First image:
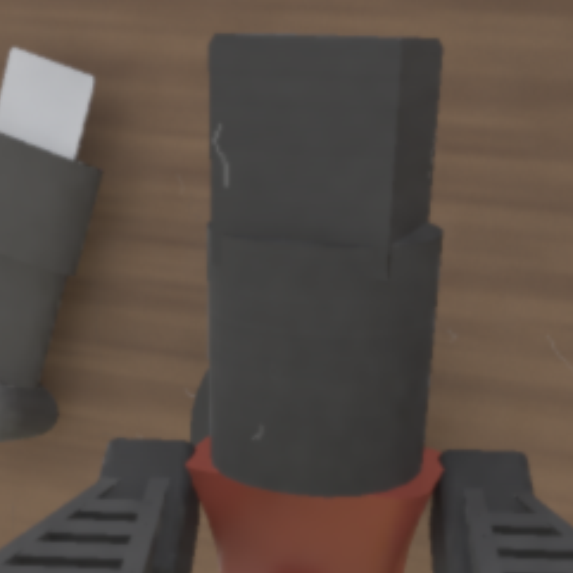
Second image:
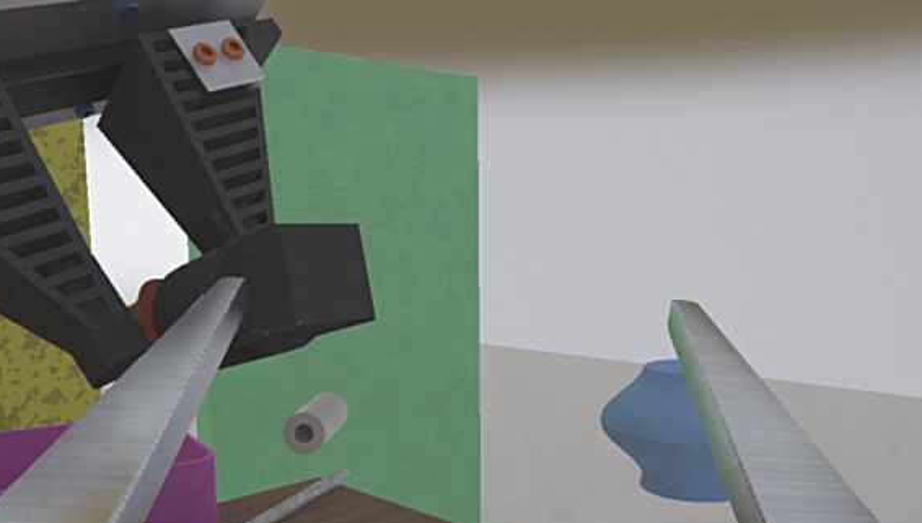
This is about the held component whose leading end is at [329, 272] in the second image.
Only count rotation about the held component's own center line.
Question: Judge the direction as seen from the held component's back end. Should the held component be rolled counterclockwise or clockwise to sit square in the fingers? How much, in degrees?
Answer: Clockwise, 17°

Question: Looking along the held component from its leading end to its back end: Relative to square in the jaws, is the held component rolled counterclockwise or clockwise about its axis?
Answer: Clockwise

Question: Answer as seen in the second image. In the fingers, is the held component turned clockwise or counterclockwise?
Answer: Clockwise

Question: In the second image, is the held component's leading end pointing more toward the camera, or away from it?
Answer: Toward
